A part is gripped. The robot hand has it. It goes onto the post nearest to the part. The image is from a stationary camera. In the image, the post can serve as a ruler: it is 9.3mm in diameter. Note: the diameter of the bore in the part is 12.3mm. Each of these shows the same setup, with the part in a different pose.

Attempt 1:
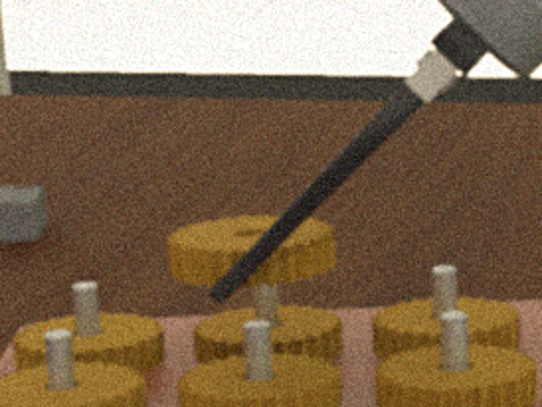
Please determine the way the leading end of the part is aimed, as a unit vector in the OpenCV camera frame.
[0.04, 0.98, 0.20]

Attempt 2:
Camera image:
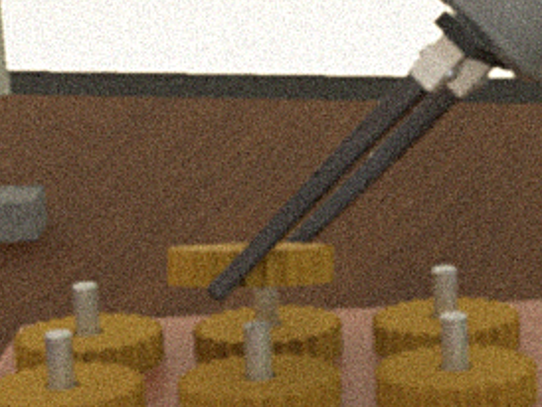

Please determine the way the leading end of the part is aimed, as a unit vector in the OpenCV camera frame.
[0.01, 1.00, 0.02]

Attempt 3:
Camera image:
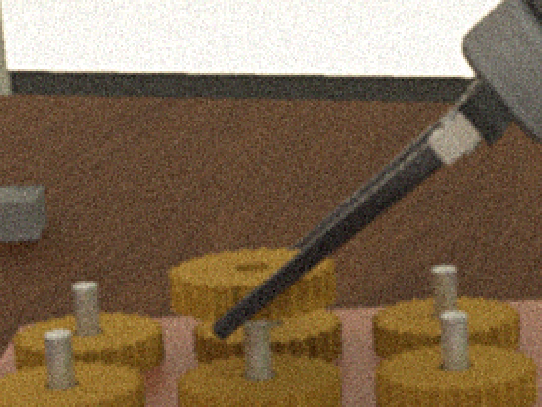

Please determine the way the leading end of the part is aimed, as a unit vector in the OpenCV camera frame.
[0.04, 0.98, 0.20]

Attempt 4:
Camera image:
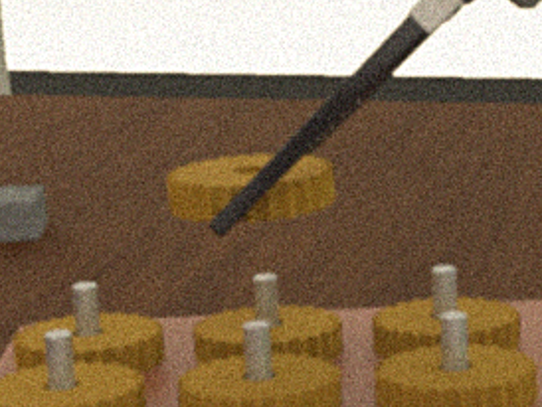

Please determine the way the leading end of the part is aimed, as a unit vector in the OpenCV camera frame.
[0.05, 0.98, 0.21]

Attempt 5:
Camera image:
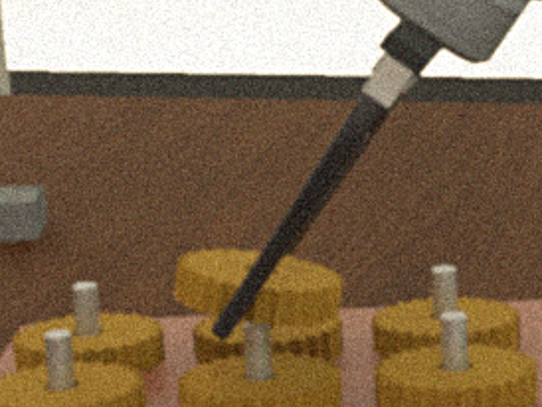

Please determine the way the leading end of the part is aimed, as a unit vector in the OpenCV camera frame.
[-0.15, 0.97, 0.18]

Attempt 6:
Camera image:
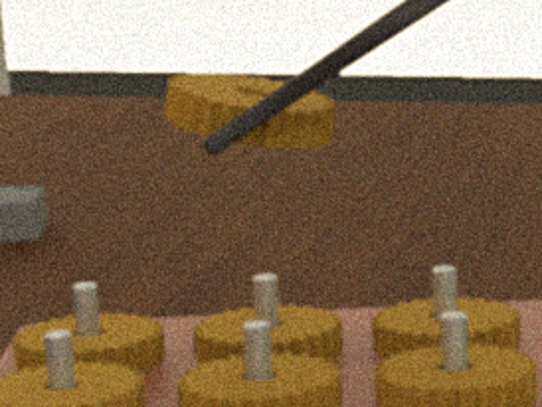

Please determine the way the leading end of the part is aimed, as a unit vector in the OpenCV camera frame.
[-0.17, 0.96, 0.23]

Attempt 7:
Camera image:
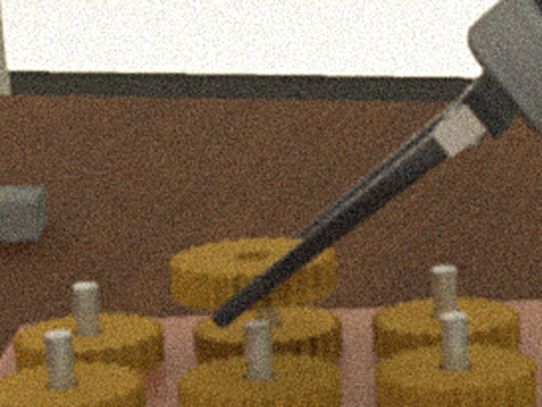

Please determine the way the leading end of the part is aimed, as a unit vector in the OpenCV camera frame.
[0.03, 0.98, 0.20]

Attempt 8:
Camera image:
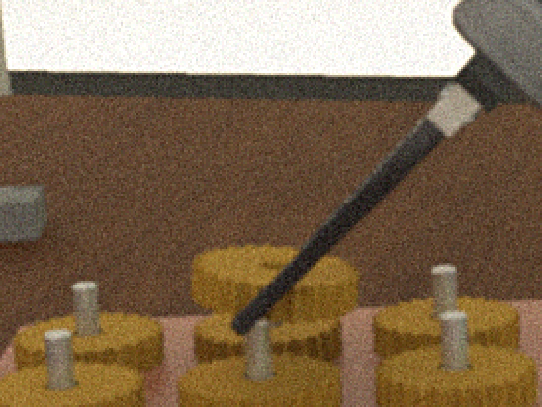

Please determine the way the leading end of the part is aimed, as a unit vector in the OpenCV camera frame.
[-0.09, 0.97, 0.21]
